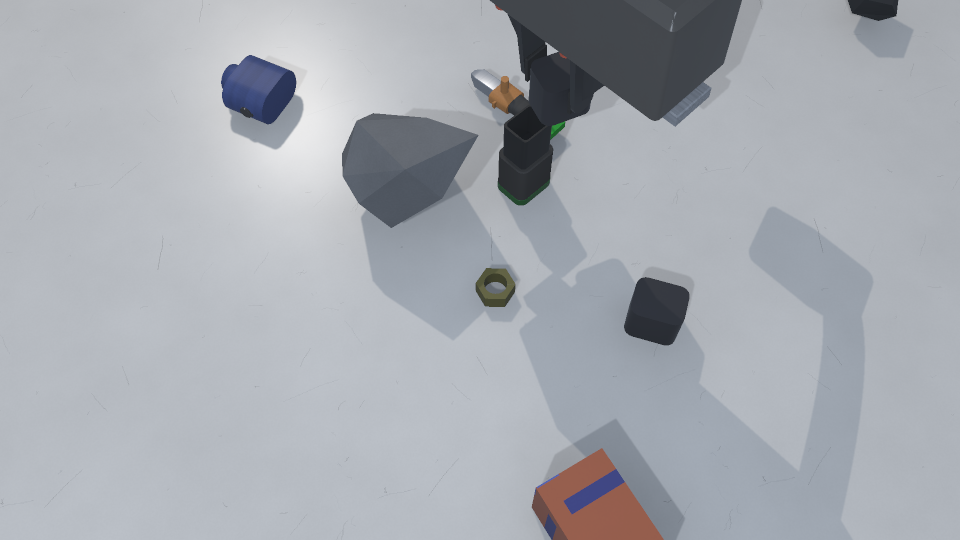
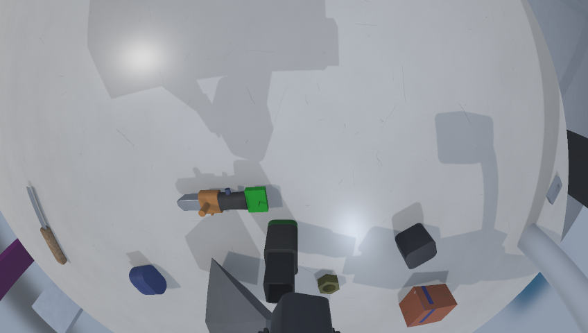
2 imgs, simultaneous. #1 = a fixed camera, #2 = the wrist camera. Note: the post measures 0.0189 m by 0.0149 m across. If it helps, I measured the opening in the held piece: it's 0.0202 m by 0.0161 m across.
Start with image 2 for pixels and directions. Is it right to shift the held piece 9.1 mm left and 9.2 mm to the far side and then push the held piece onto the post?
Not yet. Twist the held piece 20° counterclockwise, as seen from its rear end. Then make that move, and slide it straight on.
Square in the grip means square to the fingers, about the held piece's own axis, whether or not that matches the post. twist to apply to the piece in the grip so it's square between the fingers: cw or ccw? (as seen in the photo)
ccw
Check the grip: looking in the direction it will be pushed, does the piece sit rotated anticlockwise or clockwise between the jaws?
It sits rotated clockwise between the jaws.
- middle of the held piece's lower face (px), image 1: (559, 104)
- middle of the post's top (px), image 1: (528, 122)
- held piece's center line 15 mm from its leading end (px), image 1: (561, 81)
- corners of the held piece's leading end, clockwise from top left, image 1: (524, 96), (573, 79), (593, 111), (544, 129)
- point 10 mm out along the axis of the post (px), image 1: (529, 108)
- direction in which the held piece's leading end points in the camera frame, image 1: [0.00, 0.48, 0.88]
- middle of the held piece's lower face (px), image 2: (299, 308)
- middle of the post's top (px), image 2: (279, 293)
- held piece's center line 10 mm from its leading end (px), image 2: (299, 328)
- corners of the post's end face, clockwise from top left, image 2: (262, 282), (294, 282), (294, 303), (266, 303)
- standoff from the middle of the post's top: 14.3 mm
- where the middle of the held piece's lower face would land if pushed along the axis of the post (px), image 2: (298, 283)
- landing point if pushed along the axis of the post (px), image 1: (556, 124)
